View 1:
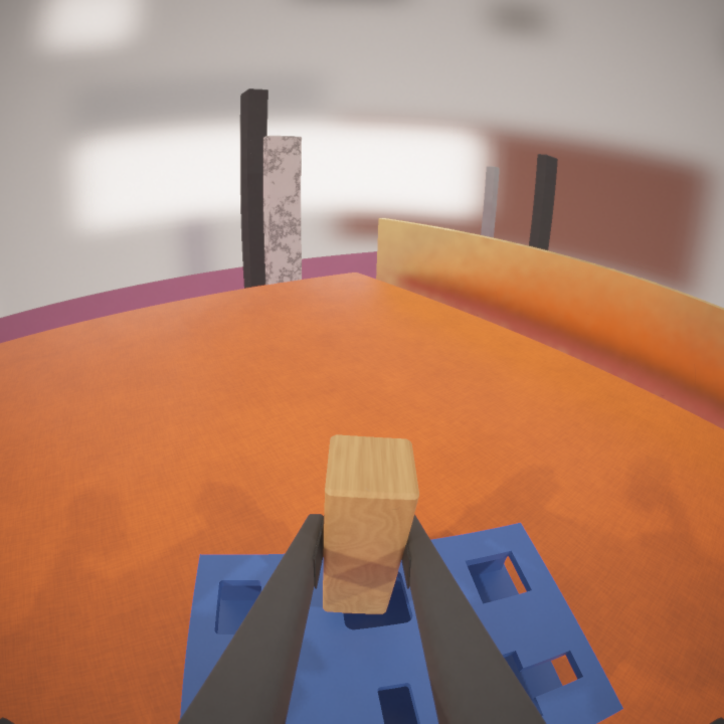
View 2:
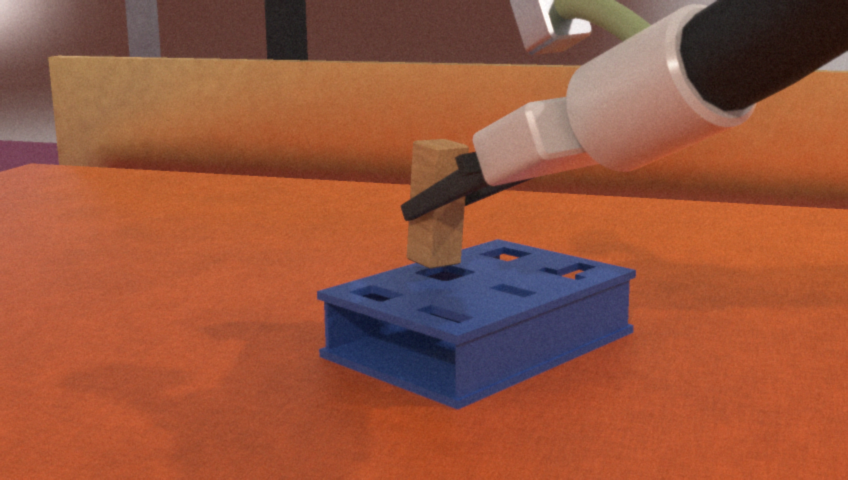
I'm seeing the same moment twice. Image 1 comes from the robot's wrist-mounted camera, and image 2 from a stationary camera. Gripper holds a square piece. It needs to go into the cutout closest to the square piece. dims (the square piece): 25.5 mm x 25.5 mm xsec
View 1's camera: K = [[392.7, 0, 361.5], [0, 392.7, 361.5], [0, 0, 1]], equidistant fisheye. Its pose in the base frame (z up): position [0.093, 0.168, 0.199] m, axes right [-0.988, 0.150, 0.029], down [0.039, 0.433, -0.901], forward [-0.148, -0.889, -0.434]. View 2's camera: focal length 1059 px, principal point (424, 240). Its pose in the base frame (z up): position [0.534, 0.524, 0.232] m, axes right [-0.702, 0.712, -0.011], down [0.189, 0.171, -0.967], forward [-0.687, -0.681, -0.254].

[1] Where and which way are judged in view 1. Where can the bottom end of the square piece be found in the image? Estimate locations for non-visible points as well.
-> (354, 588)

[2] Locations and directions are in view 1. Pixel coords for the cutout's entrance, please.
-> (374, 598)

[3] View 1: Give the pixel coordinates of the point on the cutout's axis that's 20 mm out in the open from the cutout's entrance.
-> (377, 574)

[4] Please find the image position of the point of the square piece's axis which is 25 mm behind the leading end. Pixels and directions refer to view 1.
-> (359, 557)

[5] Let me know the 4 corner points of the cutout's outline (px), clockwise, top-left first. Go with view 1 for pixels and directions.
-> (337, 575), (400, 569), (414, 621), (345, 630)

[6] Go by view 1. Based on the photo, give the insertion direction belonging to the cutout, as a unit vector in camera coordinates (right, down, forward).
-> [-0.03, 0.90, 0.43]

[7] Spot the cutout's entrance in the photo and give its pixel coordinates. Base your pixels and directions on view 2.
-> (444, 272)

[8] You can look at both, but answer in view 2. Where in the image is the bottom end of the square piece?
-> (433, 261)

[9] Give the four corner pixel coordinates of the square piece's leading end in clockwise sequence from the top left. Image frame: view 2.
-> (407, 259), (436, 254), (459, 264), (429, 268)

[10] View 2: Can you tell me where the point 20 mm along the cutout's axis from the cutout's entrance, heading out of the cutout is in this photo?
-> (444, 241)

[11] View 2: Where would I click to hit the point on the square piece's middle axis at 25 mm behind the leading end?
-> (435, 222)

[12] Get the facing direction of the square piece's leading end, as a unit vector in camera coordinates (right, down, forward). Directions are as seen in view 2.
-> [-0.06, 0.96, 0.26]

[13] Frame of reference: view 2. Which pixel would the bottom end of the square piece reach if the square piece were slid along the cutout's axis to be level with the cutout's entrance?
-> (433, 274)

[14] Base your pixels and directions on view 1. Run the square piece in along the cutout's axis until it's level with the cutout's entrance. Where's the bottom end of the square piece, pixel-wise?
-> (354, 597)

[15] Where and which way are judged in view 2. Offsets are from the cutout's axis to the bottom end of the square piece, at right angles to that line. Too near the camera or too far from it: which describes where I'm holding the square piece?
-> Too near the camera.

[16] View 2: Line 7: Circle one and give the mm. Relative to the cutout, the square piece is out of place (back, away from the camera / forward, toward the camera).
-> Forward, toward the camera, 5.0 mm

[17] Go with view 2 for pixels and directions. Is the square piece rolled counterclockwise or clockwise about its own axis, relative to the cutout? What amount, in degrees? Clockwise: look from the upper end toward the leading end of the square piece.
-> 8.7° clockwise

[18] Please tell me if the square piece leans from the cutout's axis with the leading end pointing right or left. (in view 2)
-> left

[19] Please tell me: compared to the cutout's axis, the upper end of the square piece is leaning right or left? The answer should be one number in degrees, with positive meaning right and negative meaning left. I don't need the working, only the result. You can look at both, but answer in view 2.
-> 4.0
